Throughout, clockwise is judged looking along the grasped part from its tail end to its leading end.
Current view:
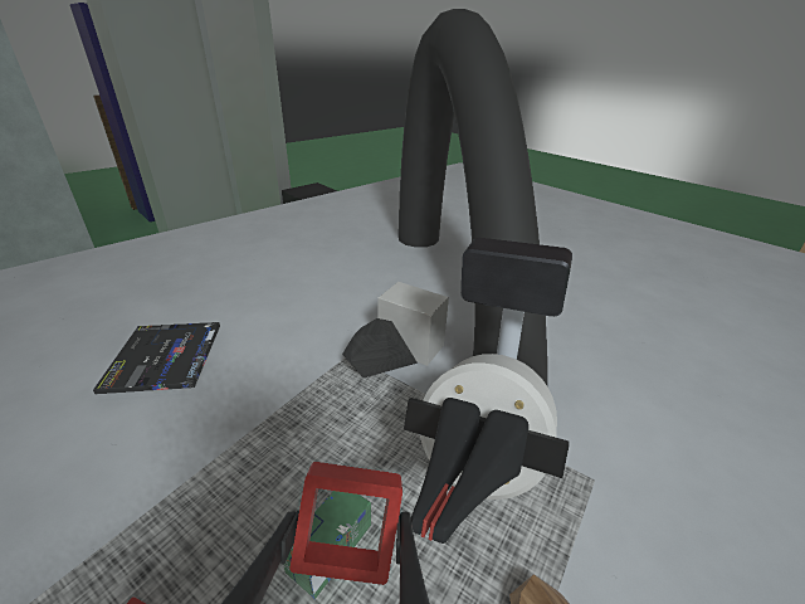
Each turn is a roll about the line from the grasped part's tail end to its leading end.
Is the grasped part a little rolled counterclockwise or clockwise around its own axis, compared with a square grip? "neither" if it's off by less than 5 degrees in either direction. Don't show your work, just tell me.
Clockwise

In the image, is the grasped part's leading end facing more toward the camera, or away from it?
Away
